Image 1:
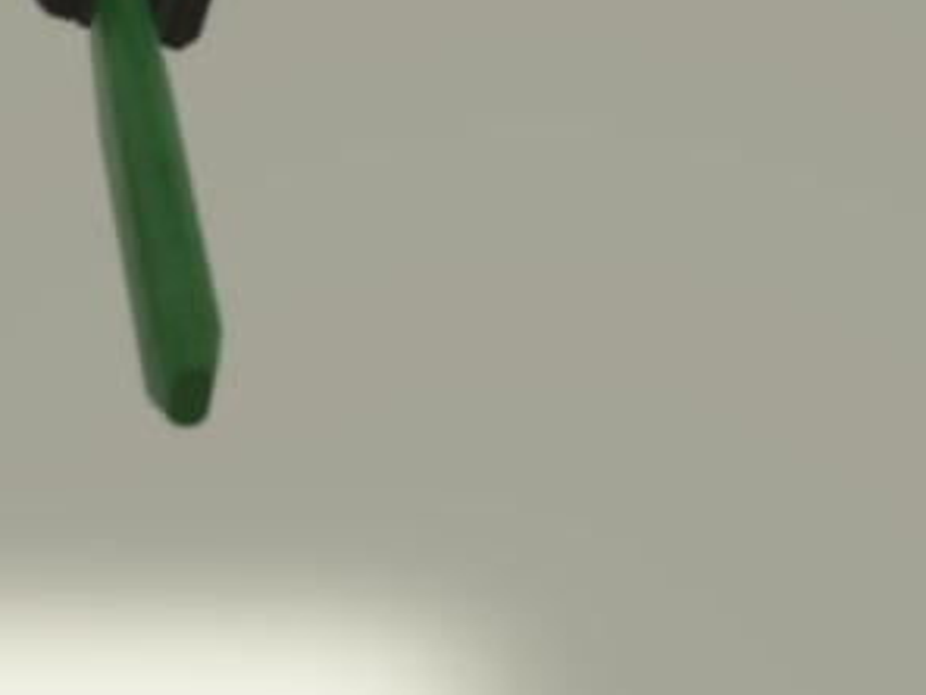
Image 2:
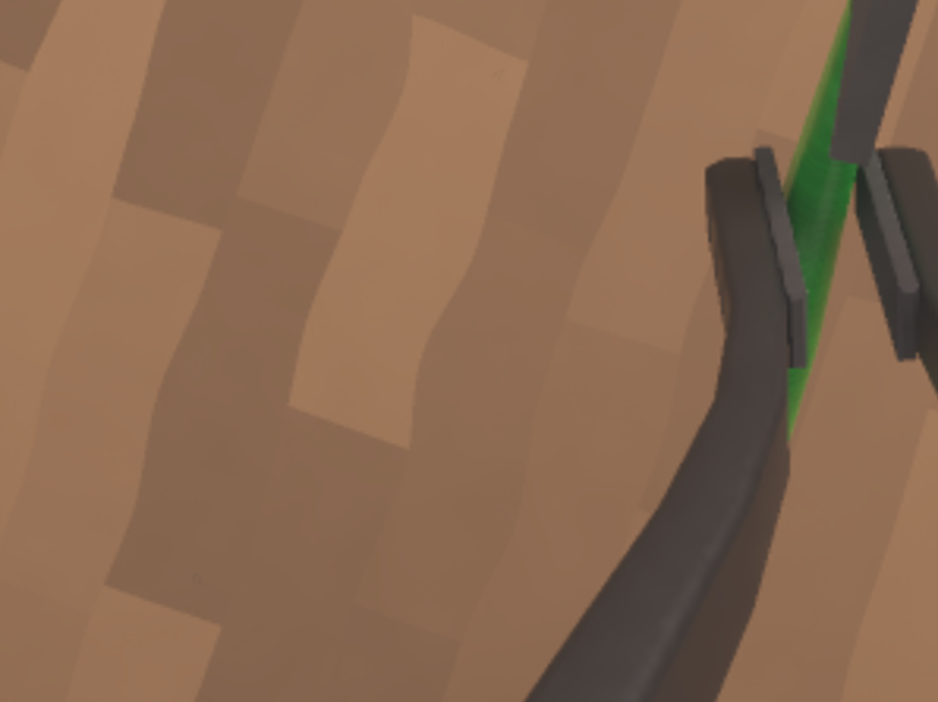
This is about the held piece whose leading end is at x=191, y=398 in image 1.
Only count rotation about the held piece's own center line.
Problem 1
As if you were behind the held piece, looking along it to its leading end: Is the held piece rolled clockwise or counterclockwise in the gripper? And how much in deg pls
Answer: clockwise, 16°
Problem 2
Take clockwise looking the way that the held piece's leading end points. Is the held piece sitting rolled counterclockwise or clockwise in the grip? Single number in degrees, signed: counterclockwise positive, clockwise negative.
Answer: -16
